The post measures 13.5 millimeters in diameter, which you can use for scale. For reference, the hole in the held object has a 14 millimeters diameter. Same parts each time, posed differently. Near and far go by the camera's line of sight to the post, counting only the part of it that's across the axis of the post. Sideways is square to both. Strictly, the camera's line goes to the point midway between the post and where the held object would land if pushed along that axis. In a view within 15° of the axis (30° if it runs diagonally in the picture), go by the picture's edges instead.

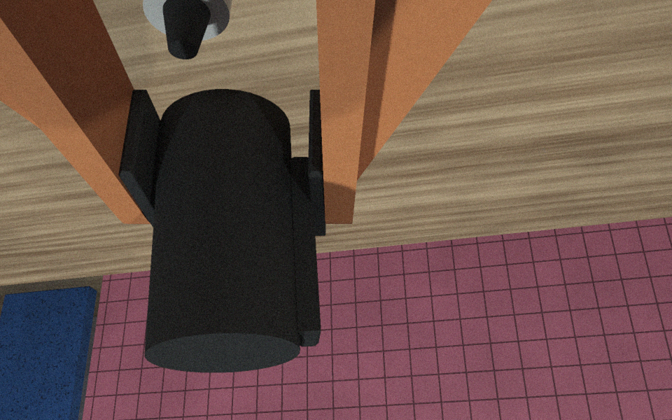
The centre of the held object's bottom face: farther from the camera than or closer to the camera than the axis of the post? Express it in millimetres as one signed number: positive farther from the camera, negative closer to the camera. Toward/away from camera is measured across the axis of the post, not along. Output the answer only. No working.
-2

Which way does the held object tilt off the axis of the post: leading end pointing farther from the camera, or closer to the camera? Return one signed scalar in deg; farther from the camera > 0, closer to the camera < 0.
+2
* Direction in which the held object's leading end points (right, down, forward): [-0.07, -0.89, 0.45]

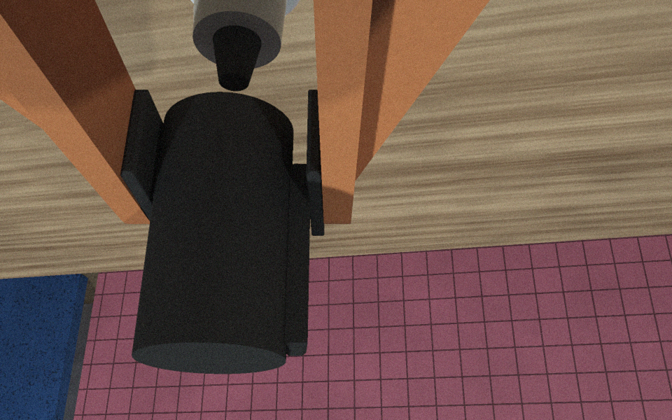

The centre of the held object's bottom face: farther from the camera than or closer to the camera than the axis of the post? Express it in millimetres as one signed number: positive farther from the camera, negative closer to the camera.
0

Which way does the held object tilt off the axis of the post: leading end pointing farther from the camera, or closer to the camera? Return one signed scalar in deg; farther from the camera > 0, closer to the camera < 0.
0
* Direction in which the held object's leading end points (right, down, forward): [0.00, -0.91, 0.42]

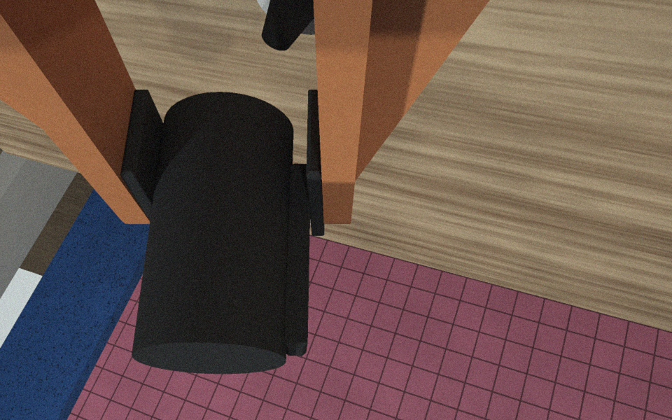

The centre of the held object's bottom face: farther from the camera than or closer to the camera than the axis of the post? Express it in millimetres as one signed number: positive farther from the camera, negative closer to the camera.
+3

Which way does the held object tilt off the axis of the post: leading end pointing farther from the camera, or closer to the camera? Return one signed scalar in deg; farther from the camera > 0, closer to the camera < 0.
+8
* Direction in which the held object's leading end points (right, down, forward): [0.00, -0.91, 0.42]

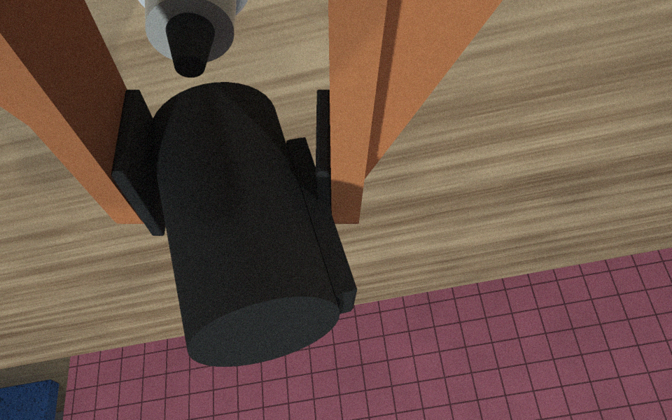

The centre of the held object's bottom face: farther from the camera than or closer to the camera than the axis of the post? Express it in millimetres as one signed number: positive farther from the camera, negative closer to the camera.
+2
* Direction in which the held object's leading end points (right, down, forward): [-0.28, -0.81, 0.51]

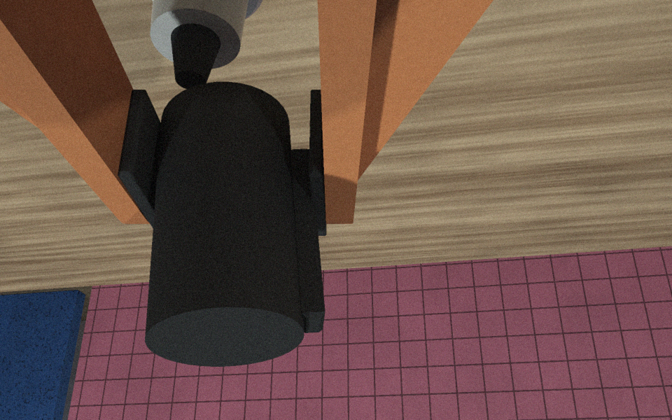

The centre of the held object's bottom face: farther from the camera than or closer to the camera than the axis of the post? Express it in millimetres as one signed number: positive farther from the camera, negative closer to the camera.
+1

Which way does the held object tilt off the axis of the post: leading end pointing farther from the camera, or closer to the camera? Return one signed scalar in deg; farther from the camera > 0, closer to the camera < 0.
+7
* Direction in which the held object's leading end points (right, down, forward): [-0.09, -0.84, 0.54]
